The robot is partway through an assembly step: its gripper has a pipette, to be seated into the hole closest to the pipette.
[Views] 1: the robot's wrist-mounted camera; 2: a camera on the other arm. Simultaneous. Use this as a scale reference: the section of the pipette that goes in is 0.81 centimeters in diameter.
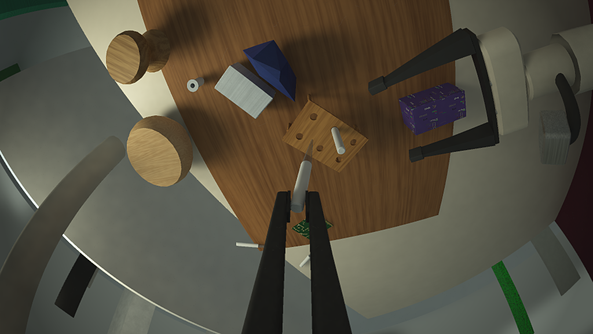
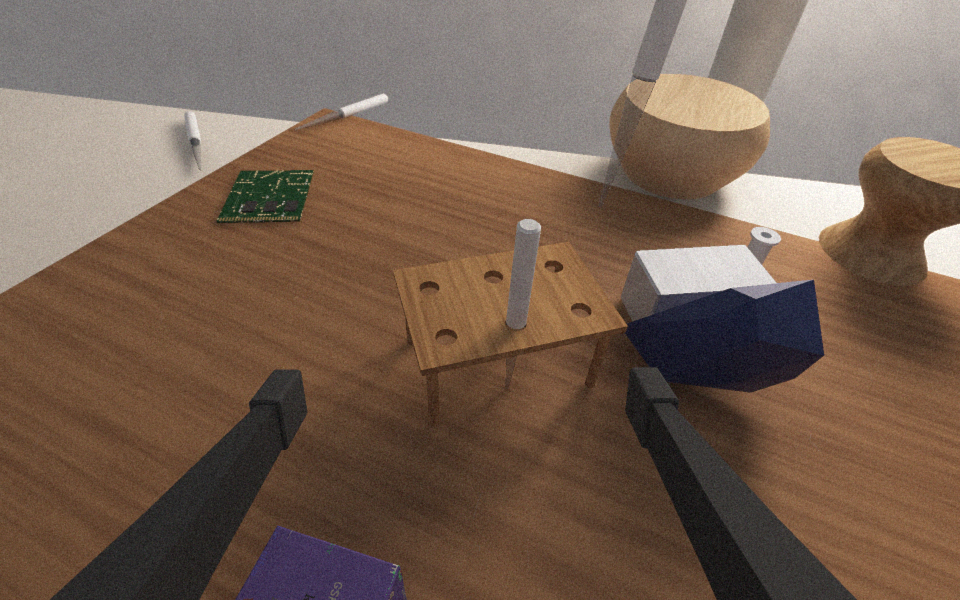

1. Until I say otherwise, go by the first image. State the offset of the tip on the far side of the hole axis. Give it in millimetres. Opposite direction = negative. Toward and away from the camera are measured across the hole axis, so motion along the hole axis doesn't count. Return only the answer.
4.3
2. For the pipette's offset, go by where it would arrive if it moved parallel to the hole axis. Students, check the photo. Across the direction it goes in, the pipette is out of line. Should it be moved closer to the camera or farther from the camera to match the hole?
Closer
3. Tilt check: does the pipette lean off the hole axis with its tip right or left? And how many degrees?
Right, 8°
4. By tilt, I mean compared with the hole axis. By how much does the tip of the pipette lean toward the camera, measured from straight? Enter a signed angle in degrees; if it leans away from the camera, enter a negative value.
-3°
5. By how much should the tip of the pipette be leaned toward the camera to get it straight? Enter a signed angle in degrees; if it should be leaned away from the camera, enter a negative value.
3°
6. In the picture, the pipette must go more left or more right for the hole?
More right
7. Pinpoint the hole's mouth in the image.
(313, 116)
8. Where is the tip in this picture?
(312, 139)
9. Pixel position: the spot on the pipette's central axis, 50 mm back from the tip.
(306, 166)
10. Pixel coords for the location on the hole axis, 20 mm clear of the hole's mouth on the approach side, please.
(314, 123)
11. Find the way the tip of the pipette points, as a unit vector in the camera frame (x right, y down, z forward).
[0.14, -0.54, 0.83]
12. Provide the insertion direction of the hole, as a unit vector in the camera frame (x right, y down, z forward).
[0.00, -0.57, 0.82]
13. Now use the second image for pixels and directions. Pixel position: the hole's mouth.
(581, 310)
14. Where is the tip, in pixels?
(599, 206)
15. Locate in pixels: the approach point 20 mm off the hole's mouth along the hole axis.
(589, 276)
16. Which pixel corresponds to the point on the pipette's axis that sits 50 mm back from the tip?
(646, 71)
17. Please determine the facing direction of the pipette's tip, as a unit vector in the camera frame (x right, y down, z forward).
[-0.16, 0.77, 0.62]
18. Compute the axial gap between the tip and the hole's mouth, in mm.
50.9 mm
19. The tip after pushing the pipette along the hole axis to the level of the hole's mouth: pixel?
(576, 299)
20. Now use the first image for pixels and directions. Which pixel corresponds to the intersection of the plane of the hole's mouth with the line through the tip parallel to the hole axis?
(310, 120)
